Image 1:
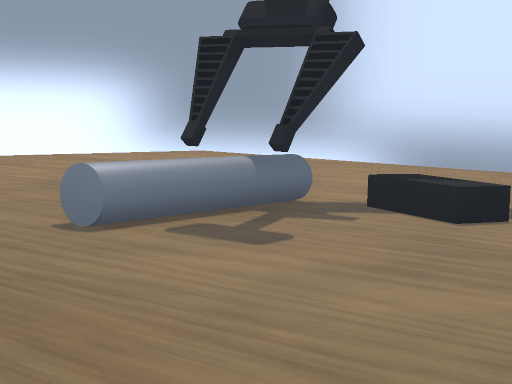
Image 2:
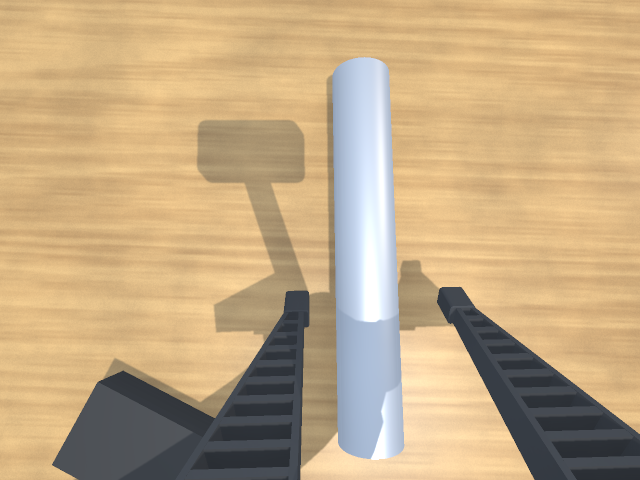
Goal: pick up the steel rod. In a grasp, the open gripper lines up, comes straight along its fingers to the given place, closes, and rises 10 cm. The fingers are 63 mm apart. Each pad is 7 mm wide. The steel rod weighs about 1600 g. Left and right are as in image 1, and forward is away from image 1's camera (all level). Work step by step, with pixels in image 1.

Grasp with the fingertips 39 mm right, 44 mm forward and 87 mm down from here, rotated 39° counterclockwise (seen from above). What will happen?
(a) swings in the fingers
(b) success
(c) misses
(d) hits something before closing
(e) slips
Open fingertips: (240, 261) and (325, 262)
Their height above the table: -44 mm
Way in: a finger hits the table at (332, 199).
Answer: d
